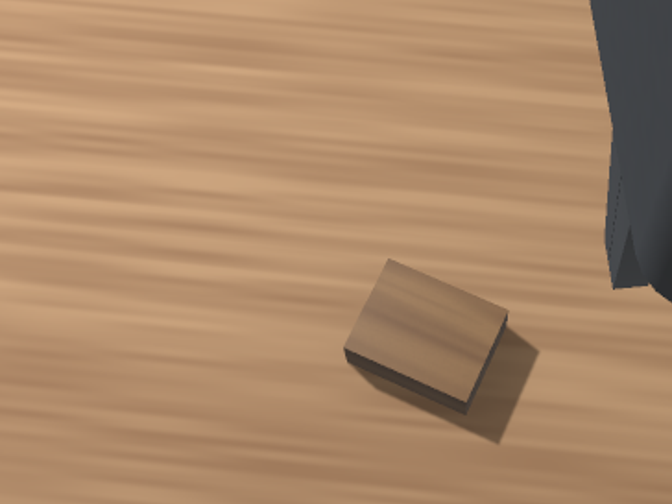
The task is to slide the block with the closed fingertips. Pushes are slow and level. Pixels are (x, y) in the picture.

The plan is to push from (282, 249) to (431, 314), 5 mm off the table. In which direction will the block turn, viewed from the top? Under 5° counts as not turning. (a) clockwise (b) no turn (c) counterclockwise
a
